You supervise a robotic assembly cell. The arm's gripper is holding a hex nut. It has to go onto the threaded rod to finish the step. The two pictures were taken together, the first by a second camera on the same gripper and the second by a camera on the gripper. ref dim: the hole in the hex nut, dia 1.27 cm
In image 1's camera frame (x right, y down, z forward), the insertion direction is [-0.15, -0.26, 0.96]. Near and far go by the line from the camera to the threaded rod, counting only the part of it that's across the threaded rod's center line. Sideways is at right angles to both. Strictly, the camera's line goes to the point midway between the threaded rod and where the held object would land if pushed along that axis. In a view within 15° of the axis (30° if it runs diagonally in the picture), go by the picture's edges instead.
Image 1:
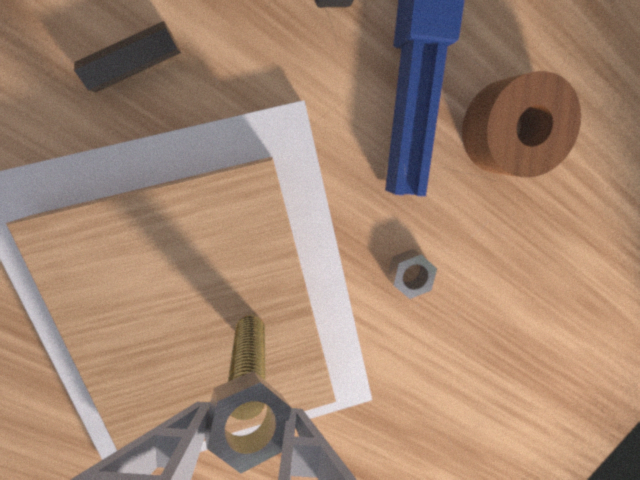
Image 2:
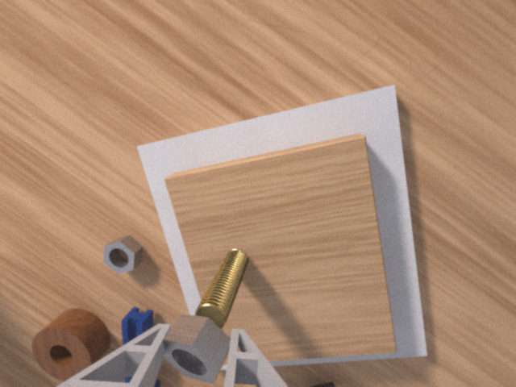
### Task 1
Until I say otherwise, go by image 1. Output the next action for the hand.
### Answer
Swing the hex nut's back end 11 degrees to the left and 18 degrees away from the viewer, pivoting on its leading end. Shift the hex nut 2.0 mm away from the viewer. Then push it straight on.
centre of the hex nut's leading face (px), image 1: (244, 411)
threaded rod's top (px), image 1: (245, 404)
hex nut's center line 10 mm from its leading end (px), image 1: (250, 427)
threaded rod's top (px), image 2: (209, 318)
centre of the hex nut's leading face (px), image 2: (205, 334)
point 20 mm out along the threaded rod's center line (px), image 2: (189, 363)
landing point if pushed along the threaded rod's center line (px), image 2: (210, 323)
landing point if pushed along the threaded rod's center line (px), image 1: (245, 398)
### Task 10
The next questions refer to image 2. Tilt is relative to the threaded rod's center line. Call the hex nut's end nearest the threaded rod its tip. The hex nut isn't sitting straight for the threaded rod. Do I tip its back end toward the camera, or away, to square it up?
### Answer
Toward
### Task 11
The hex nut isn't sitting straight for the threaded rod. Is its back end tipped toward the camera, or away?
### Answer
Away
